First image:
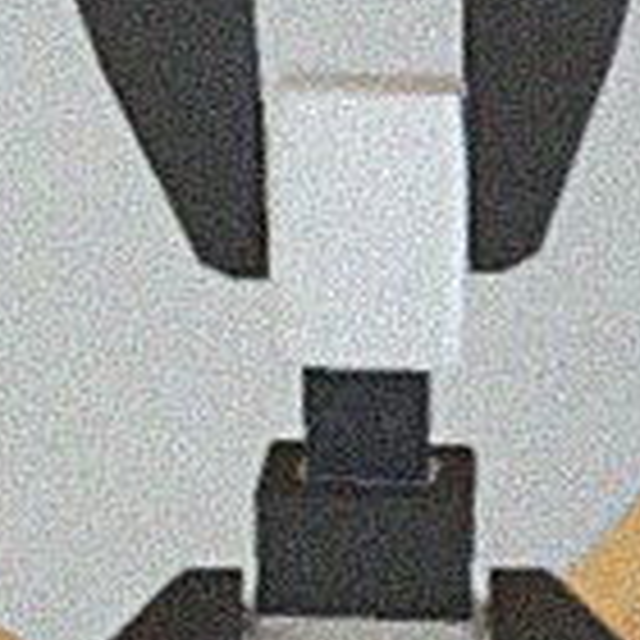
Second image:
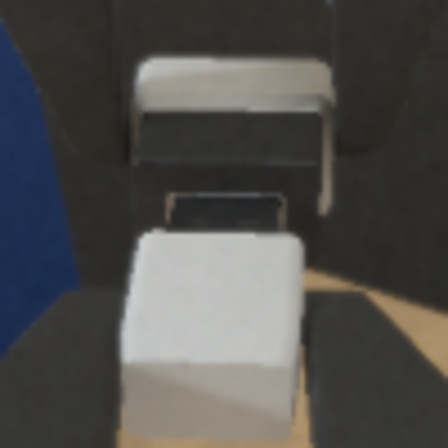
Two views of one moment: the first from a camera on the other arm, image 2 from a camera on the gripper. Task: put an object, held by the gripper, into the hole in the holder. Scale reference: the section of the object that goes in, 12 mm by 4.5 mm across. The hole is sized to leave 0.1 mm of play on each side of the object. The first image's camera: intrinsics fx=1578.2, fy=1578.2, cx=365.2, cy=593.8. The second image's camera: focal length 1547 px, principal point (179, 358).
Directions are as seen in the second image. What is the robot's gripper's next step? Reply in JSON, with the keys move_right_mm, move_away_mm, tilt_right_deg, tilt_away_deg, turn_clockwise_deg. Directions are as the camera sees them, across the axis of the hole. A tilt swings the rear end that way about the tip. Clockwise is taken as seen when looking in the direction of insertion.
{"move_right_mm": 0.0, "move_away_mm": 0.0, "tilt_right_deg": 0, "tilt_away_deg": 0, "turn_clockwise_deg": 0}
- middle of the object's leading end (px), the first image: (367, 467)
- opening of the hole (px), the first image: (367, 468)
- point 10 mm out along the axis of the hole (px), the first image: (367, 371)
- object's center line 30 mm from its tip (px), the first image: (368, 155)
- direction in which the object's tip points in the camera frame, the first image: [0.00, 0.87, 0.50]
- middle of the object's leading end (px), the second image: (226, 215)
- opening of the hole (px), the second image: (226, 215)
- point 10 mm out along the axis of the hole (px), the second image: (221, 259)
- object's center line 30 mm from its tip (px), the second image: (210, 365)
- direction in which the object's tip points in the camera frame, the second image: [0.08, -0.55, 0.83]
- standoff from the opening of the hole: 0.000 m
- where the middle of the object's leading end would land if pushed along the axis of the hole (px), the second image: (226, 215)
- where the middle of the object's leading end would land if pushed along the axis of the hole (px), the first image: (367, 468)
